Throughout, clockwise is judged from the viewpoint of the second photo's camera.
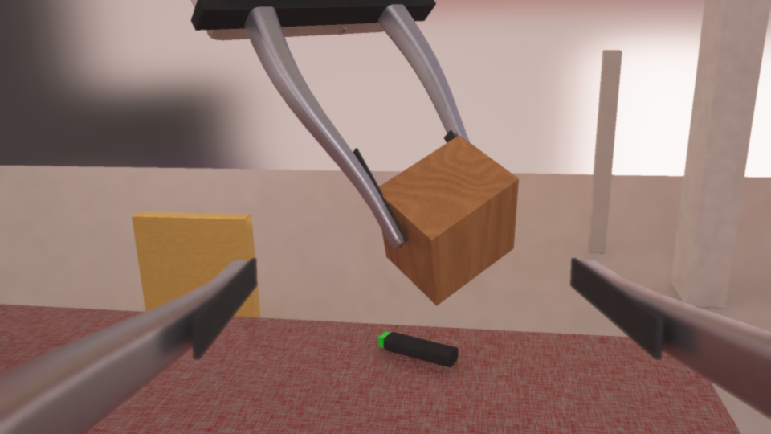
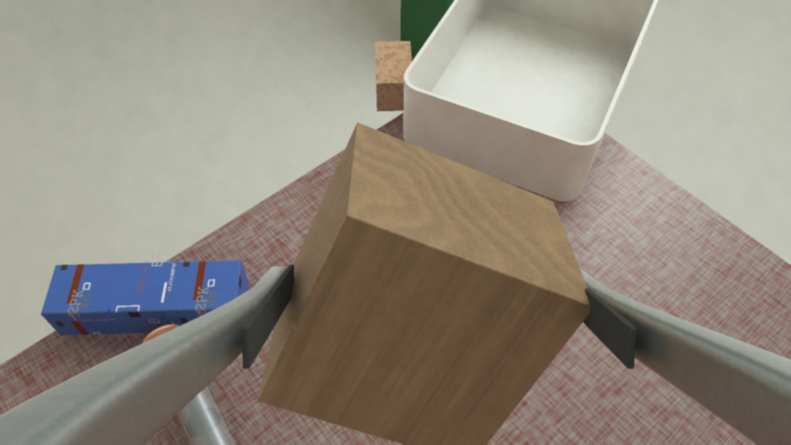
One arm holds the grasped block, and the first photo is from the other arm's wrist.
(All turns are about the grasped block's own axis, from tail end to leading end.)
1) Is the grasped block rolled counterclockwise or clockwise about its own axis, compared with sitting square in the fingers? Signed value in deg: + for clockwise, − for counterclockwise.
24
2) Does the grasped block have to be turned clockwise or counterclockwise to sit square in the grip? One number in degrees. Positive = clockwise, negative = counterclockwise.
-24
